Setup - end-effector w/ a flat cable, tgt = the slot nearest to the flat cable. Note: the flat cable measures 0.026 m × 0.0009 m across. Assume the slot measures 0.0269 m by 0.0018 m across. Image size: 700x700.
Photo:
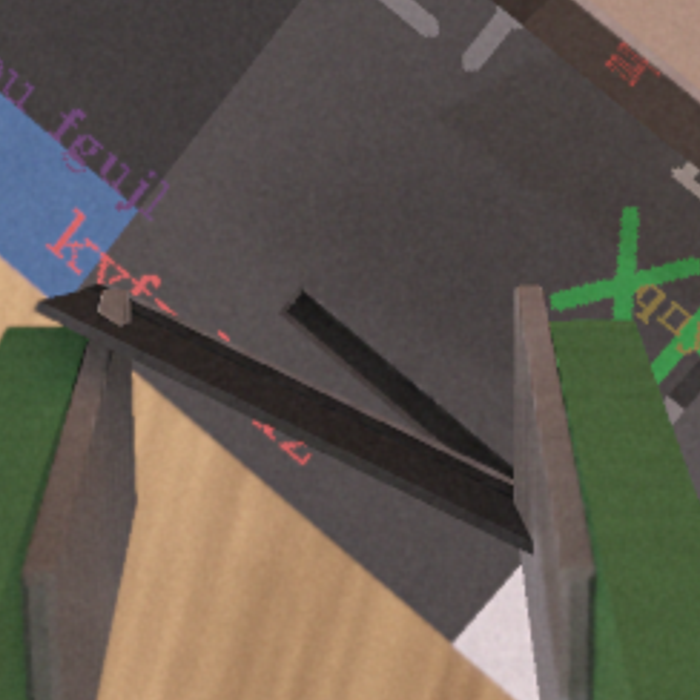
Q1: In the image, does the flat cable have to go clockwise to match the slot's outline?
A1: Yes.

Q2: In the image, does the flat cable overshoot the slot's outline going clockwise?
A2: No.

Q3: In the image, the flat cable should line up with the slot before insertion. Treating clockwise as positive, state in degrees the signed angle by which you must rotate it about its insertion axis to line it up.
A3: +14°

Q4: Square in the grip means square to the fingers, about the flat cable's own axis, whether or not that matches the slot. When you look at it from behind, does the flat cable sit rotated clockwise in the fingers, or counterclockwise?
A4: clockwise

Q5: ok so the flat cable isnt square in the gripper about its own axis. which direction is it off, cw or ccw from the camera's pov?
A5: cw

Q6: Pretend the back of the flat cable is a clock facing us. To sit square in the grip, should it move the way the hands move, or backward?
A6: It should move backward, 26°.

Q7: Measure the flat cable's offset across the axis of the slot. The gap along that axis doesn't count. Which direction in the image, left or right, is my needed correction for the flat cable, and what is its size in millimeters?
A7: Right, 7.3 mm

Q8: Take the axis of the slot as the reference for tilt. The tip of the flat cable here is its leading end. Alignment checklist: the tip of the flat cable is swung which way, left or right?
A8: left

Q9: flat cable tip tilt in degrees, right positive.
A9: -12

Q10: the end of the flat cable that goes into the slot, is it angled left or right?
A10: left

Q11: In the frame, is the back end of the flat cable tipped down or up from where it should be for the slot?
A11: up

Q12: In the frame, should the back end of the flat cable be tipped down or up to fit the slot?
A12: down

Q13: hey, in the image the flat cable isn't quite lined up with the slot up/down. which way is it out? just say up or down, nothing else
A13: up

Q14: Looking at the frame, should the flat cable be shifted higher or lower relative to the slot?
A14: Lower
